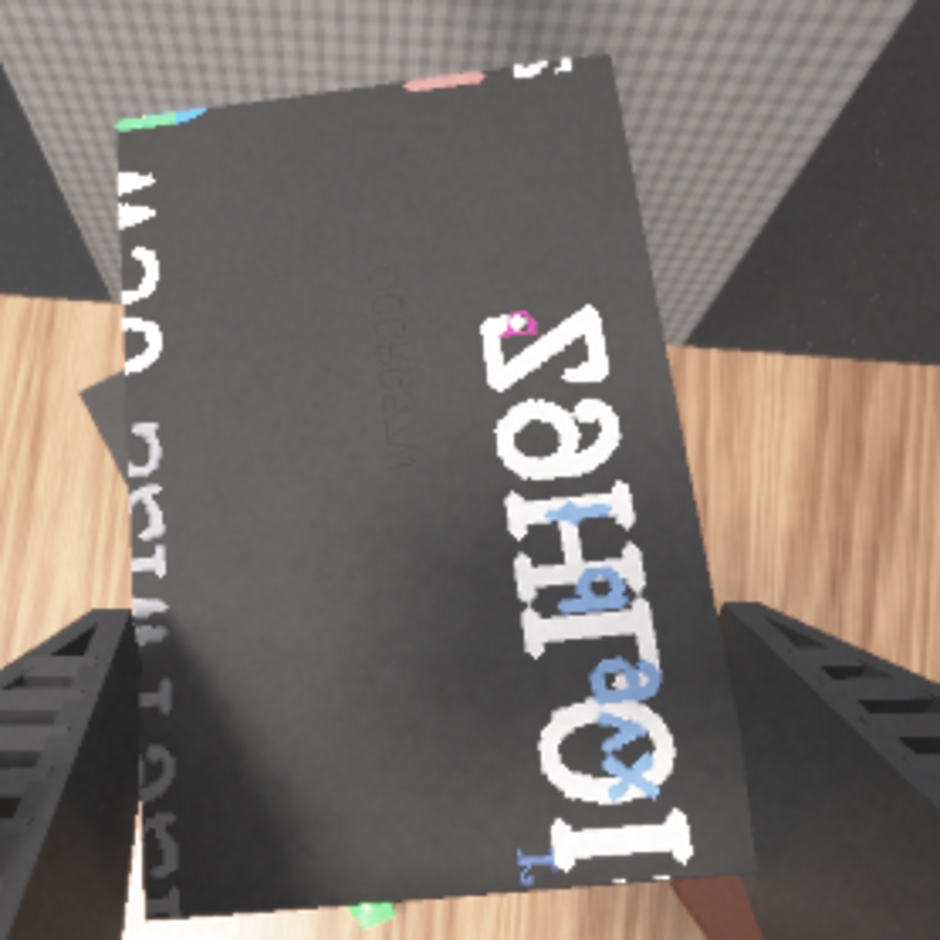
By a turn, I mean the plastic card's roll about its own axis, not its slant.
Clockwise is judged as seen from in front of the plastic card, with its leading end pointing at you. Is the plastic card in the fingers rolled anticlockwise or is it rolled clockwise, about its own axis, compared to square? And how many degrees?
Clockwise, 6 degrees
